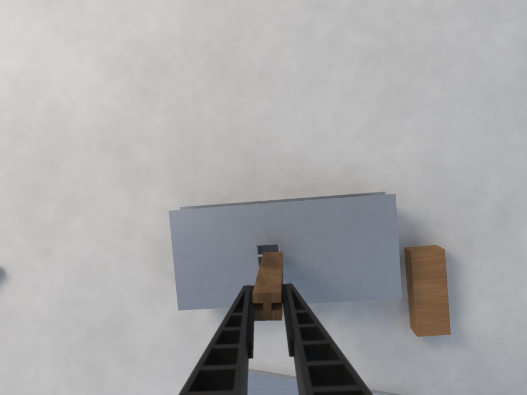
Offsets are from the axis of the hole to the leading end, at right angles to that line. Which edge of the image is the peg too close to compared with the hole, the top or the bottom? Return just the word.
bottom

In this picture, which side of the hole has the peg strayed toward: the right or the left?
It has strayed toward the right.

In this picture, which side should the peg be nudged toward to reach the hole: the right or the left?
It should be nudged toward the left.
